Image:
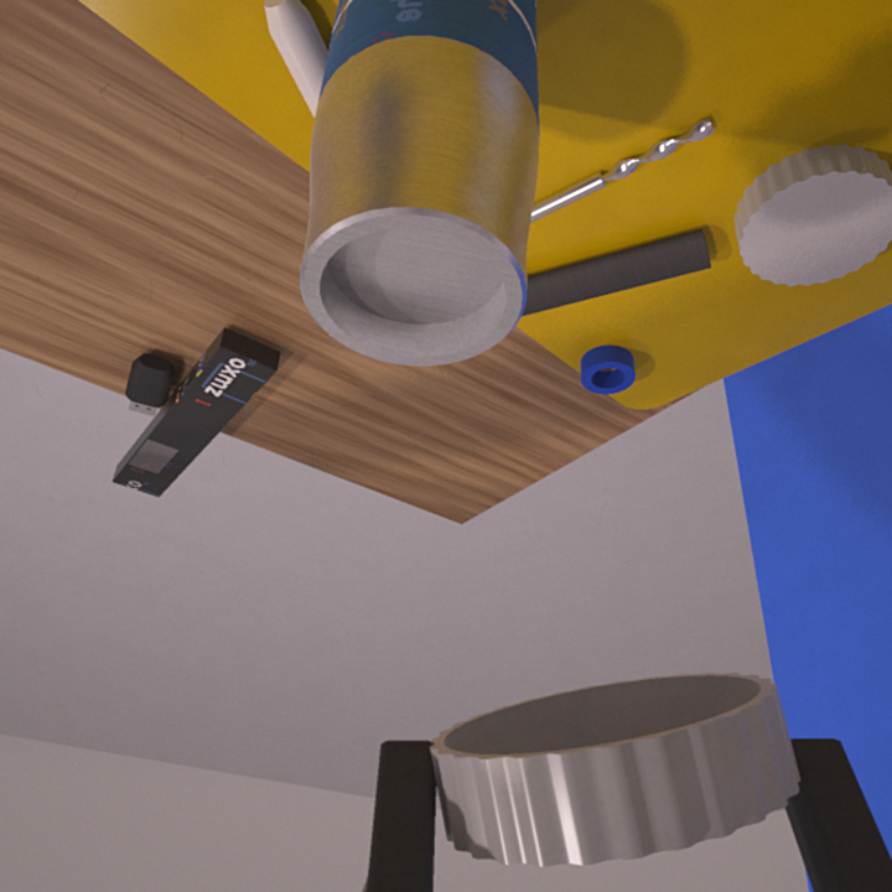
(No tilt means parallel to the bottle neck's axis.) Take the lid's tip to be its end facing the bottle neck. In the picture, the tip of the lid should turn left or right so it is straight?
right
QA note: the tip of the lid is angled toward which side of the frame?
Left
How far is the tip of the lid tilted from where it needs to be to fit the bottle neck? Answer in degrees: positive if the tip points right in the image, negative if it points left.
-13°
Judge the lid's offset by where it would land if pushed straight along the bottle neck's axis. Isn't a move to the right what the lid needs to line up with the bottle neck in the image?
No
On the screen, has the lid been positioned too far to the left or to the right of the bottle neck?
It has been positioned too far to the right.
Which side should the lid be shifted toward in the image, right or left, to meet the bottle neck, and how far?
Left, 32 mm
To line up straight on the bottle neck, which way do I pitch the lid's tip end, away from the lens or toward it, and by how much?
Away from the lens, 23°
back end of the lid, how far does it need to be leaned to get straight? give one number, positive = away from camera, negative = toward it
-23°
